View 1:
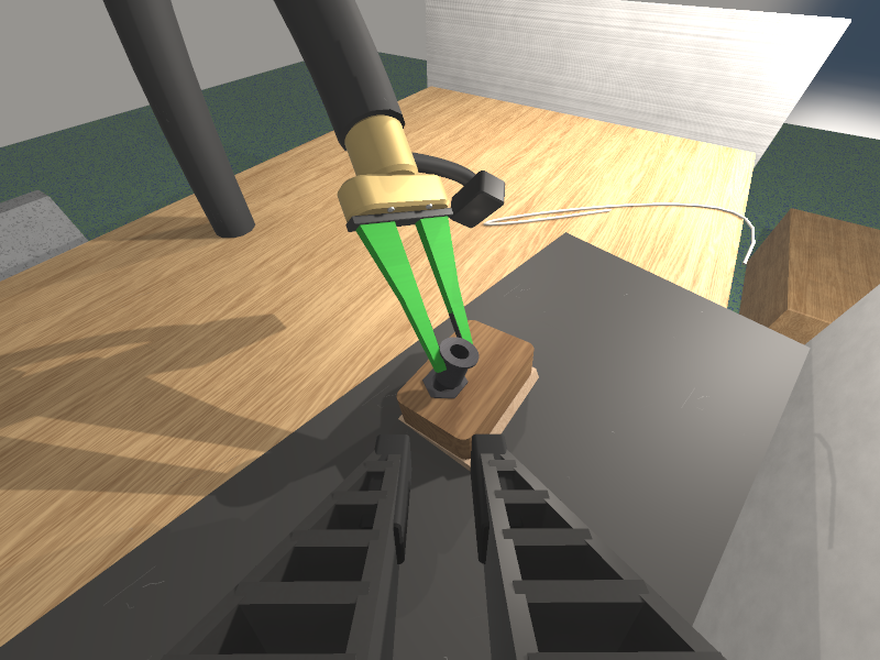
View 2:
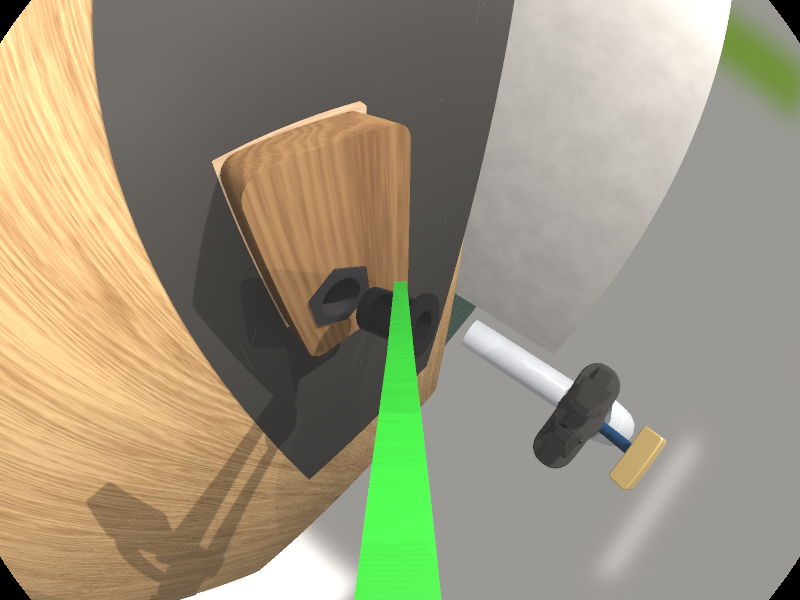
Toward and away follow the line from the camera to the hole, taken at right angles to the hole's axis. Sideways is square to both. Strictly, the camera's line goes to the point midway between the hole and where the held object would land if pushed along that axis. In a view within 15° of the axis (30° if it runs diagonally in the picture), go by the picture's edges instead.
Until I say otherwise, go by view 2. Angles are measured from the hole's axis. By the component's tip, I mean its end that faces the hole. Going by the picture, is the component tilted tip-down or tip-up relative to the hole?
tip-down

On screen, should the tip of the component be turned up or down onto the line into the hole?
up

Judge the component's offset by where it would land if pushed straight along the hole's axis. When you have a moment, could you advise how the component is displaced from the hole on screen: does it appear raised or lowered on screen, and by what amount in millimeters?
Raised, 5.9 mm

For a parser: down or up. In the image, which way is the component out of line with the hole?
up

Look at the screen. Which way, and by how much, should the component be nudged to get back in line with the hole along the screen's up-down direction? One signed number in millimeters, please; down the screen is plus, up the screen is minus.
+5.9 mm

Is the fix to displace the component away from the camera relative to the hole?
No

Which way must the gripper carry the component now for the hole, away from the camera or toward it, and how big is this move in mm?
Toward the camera, 5.1 mm.
